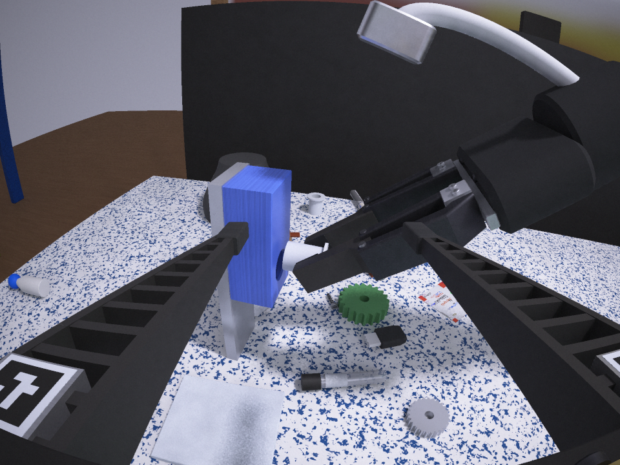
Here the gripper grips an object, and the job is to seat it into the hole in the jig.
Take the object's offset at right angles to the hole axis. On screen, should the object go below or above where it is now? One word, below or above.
below
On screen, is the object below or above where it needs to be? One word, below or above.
above
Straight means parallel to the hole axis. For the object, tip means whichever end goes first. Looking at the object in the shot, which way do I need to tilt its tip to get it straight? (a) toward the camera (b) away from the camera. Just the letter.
b
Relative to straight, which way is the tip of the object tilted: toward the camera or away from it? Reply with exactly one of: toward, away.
toward
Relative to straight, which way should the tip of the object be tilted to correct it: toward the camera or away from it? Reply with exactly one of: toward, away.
away
